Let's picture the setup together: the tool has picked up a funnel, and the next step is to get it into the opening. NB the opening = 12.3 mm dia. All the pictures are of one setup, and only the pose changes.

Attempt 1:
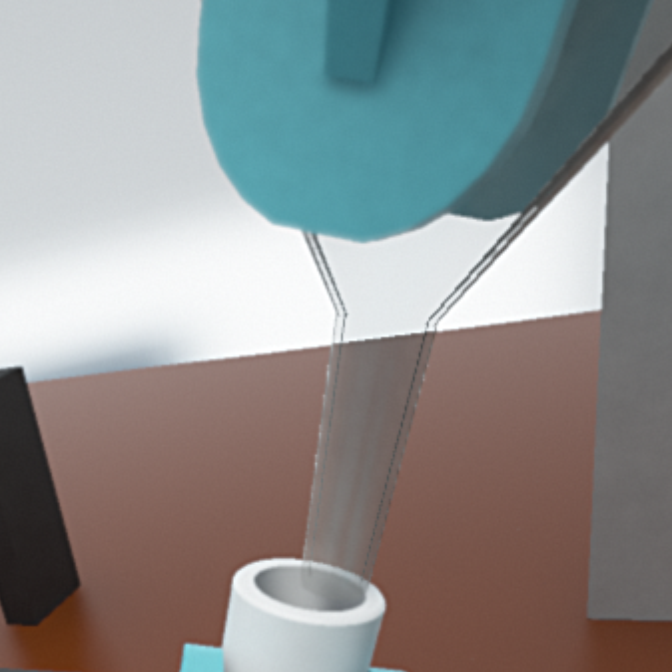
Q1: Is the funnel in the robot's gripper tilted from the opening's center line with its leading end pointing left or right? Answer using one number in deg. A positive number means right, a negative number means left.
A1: +2
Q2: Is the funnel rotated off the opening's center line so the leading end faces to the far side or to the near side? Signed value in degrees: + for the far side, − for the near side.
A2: +7
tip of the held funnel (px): (333, 583)

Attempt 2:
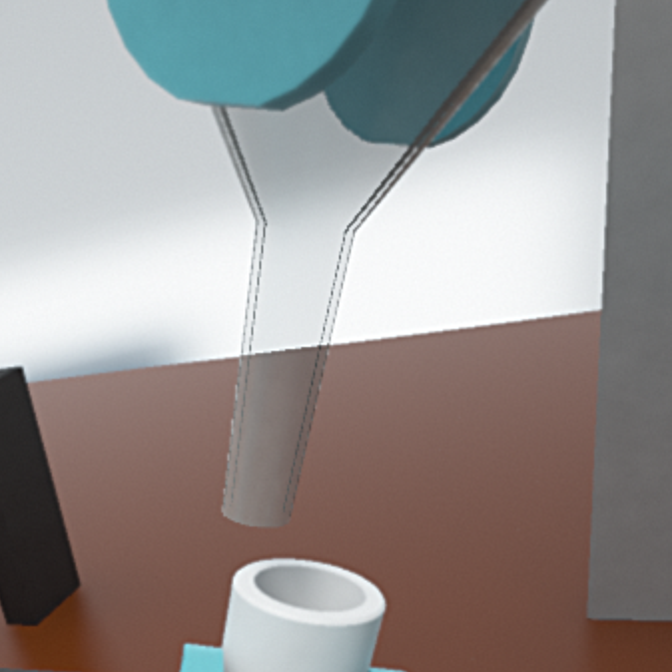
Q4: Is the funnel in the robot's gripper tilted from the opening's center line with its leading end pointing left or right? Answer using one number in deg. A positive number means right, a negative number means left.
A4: 0
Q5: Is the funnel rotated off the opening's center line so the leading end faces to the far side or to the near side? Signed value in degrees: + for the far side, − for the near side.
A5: 0
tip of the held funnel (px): (255, 515)

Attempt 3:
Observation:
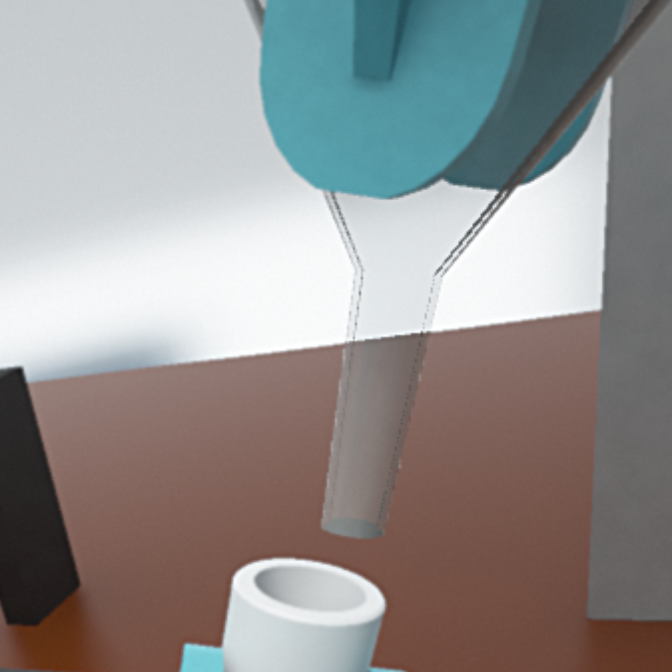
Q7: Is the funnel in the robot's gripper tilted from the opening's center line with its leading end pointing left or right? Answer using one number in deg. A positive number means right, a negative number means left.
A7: +3
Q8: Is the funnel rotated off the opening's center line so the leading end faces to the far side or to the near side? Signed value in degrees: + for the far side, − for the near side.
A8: -6
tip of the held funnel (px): (352, 530)

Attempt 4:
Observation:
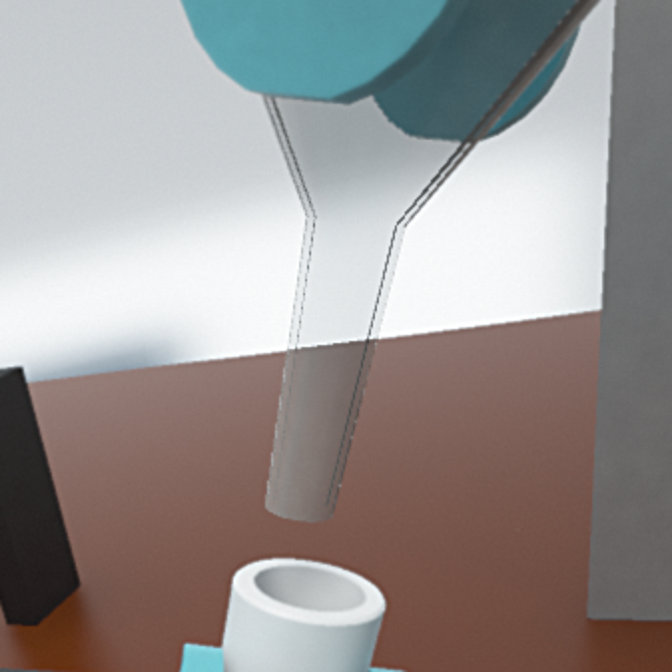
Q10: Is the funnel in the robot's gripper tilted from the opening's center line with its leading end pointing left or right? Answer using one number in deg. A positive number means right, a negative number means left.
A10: 0
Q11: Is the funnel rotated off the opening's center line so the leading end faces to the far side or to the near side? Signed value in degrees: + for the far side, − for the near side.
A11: 0
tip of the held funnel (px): (298, 509)

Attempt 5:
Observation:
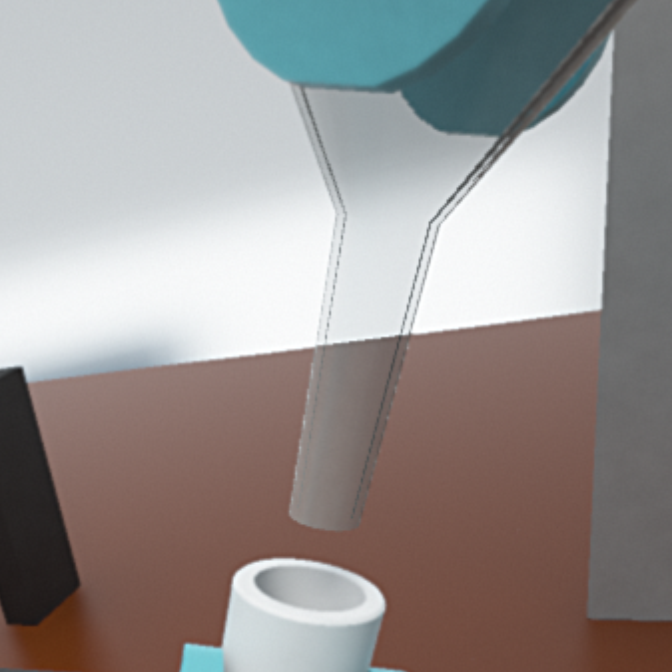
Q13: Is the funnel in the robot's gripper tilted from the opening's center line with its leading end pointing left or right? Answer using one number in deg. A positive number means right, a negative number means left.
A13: 0
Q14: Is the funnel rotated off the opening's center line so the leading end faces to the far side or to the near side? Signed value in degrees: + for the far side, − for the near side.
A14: 0
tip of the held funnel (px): (324, 518)

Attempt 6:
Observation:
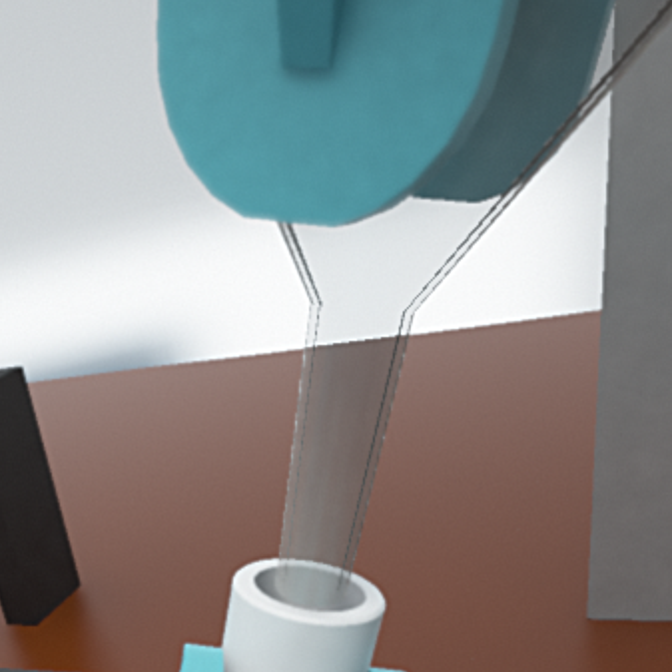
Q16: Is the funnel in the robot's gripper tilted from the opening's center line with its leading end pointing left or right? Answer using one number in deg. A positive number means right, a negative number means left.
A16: +2
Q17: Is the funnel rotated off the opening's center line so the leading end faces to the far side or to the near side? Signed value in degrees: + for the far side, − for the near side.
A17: +2
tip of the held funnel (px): (310, 590)

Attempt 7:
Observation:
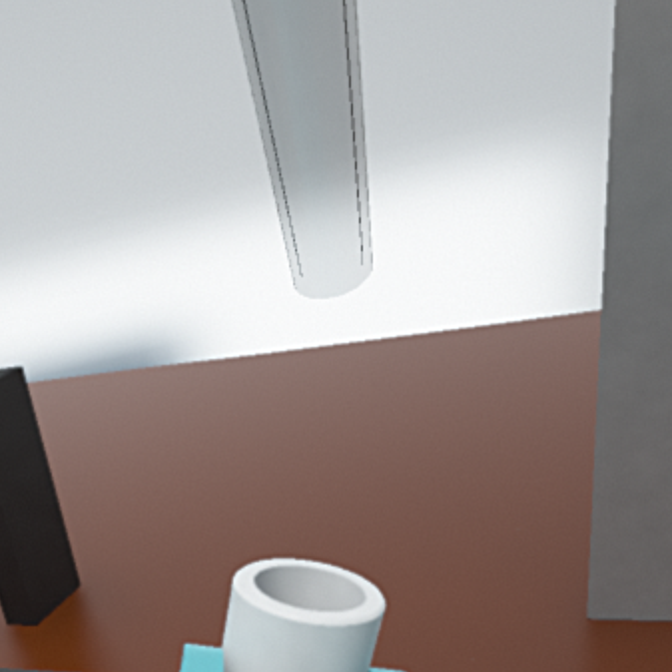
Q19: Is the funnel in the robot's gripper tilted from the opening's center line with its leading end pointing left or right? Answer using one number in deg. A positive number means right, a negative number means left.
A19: +16
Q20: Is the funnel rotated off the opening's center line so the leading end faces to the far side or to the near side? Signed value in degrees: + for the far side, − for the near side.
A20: +30
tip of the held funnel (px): (332, 274)

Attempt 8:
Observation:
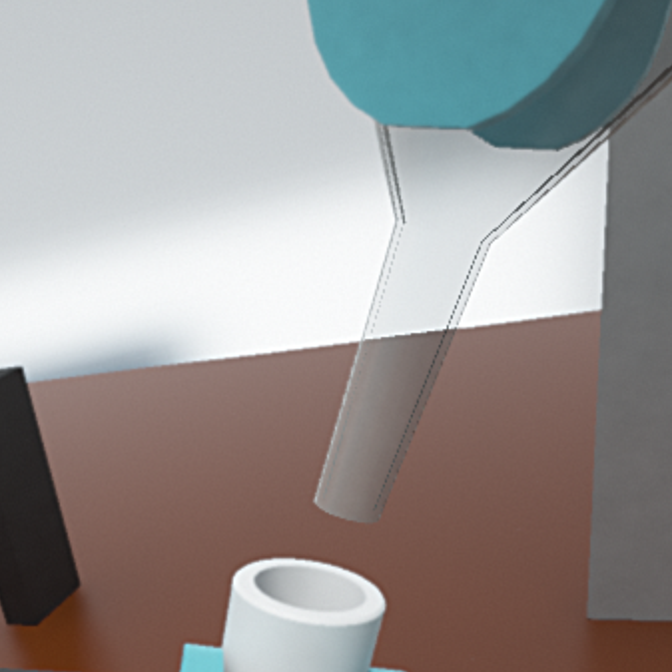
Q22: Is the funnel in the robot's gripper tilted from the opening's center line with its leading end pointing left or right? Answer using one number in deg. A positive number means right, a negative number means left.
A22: -6
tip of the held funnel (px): (346, 509)
